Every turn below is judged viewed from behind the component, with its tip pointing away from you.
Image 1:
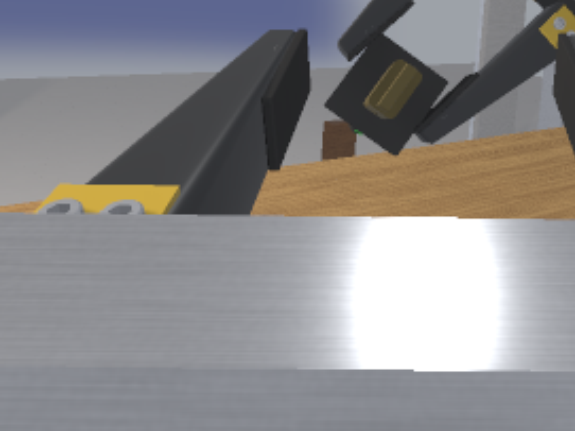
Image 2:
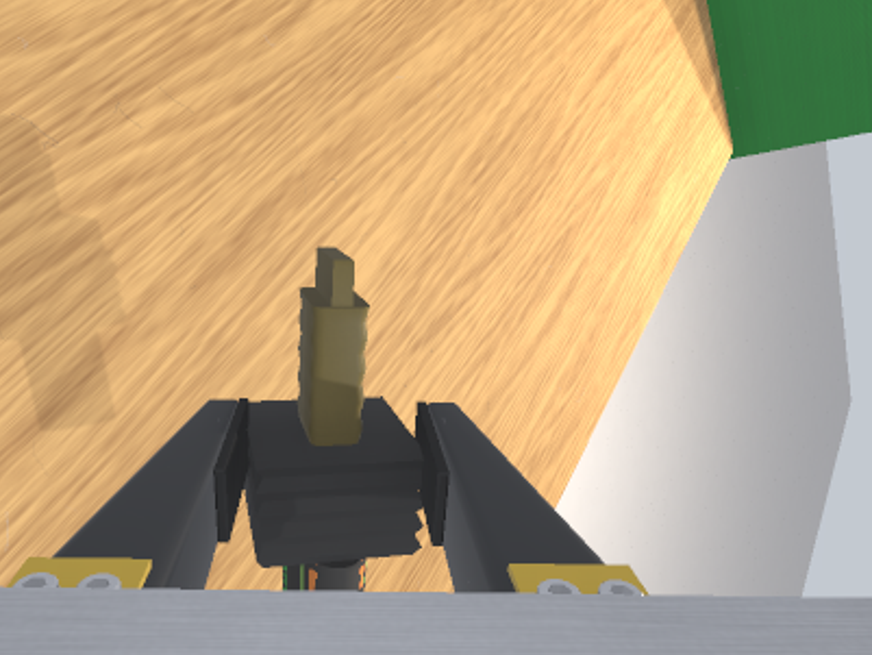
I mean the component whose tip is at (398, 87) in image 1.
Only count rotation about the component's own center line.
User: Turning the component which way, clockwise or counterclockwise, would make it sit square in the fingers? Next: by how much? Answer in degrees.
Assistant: counterclockwise, 12.0°
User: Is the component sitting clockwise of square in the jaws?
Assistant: yes
